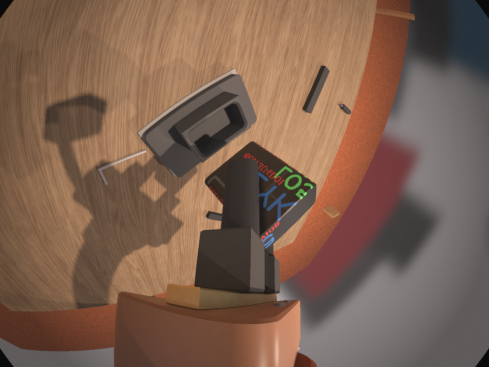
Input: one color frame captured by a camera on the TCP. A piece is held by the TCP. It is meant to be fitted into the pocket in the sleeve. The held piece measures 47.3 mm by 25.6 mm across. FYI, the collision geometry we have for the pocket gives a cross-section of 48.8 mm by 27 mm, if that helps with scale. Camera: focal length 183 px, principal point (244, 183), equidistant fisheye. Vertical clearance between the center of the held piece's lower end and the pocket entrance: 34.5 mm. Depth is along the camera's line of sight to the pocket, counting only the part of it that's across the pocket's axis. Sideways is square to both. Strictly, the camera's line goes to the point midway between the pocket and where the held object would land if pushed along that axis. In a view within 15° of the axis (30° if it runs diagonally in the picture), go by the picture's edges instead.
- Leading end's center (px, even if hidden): (234, 169)
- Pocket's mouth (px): (219, 129)
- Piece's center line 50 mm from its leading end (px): (281, 211)
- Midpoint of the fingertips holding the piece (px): (251, 182)
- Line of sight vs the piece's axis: 48.7°
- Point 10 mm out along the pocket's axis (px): (225, 133)
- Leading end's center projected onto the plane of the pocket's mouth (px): (215, 151)
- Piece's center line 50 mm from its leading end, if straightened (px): (278, 210)
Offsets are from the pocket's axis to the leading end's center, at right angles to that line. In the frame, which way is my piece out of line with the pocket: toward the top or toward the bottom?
bottom
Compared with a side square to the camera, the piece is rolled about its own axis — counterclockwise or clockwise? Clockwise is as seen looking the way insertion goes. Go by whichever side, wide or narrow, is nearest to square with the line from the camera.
Clockwise
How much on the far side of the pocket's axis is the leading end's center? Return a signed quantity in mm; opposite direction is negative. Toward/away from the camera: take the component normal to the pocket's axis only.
+10.5
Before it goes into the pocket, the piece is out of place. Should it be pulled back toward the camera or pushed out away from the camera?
Pulled back
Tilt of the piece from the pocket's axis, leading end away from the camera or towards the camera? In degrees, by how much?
Towards, 5.4°
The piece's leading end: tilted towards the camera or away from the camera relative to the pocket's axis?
Towards
